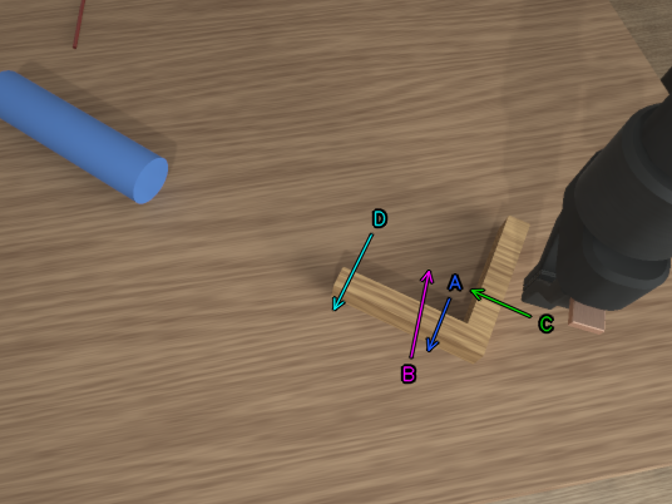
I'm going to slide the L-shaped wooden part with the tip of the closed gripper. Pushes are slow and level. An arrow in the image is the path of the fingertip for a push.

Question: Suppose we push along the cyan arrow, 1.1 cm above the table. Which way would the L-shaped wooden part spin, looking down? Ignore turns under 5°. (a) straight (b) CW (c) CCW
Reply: c
